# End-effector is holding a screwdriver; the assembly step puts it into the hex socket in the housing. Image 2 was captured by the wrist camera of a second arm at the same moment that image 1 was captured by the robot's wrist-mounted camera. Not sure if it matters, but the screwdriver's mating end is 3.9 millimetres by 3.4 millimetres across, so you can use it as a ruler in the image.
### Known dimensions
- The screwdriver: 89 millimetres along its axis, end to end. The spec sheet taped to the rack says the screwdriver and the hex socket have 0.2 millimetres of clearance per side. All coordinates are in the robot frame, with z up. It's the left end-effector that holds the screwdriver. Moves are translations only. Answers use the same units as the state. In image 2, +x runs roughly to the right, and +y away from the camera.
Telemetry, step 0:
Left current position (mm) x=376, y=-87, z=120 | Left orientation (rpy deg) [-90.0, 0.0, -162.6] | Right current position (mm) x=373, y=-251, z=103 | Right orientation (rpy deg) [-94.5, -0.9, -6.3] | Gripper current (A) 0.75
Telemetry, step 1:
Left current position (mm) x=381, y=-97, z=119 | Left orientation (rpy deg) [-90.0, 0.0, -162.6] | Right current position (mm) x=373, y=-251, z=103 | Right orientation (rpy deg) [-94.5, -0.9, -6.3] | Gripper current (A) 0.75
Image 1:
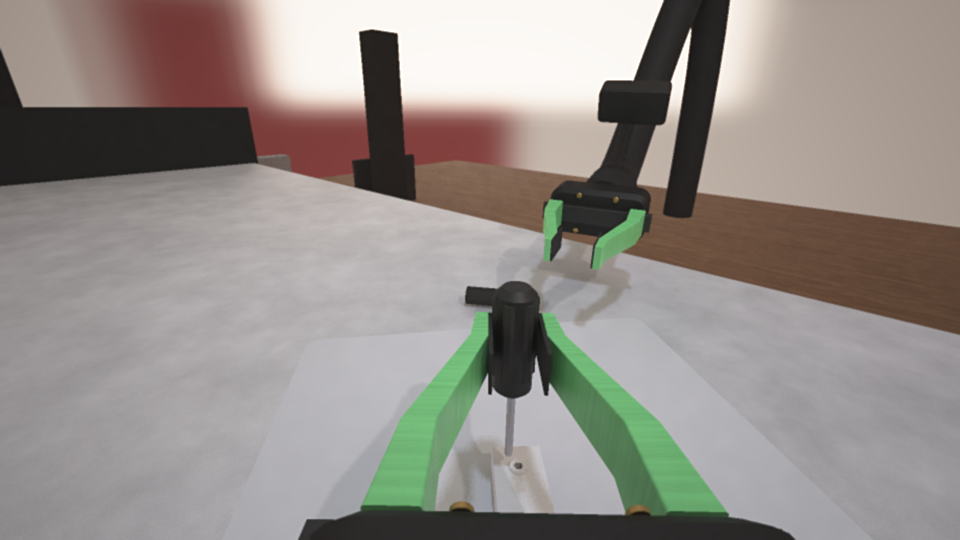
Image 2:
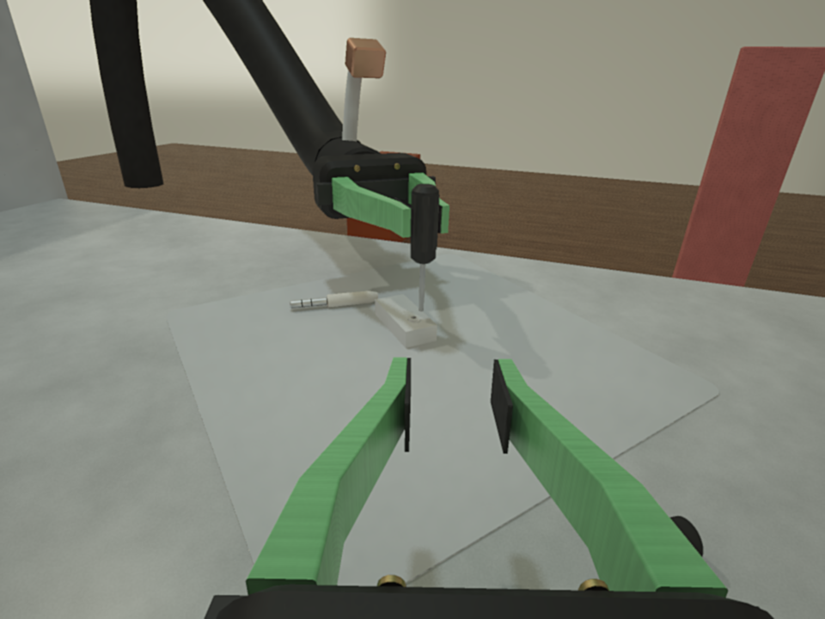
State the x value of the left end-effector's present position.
381 mm

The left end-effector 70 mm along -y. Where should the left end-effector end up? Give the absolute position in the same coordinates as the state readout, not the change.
x=381, y=-167, z=119
